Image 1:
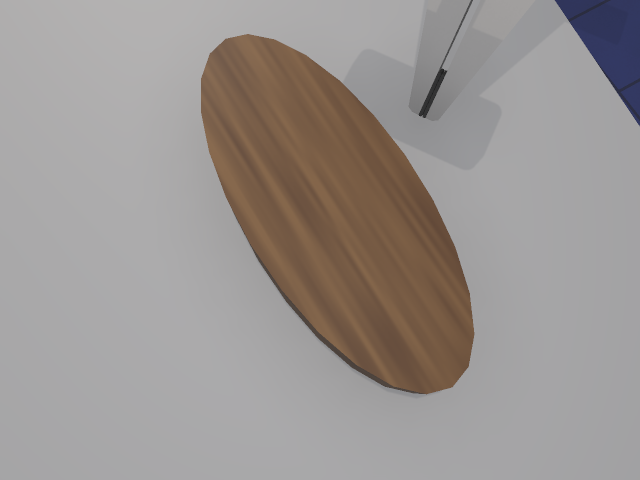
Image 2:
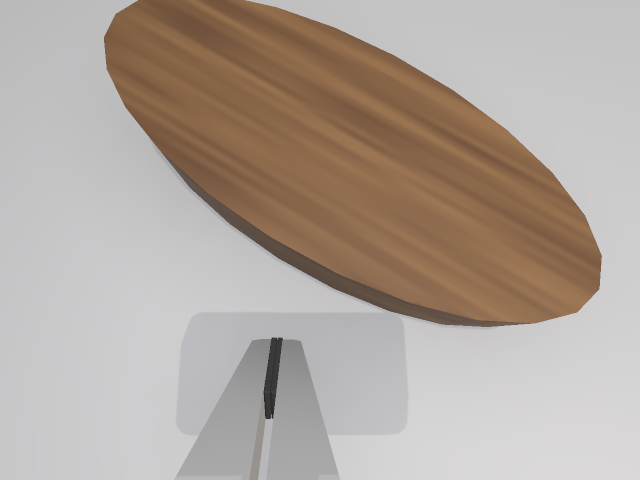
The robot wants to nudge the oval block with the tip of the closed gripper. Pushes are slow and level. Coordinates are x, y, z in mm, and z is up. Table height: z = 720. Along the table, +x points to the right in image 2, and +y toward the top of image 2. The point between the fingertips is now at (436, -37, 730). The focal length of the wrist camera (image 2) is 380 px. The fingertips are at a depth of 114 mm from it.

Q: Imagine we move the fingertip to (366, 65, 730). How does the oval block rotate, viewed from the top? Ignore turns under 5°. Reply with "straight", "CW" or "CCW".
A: straight

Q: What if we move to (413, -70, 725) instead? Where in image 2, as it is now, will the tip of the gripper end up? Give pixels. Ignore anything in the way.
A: (196, 471)

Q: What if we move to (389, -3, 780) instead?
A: (10, 172)

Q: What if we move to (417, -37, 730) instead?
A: (212, 349)
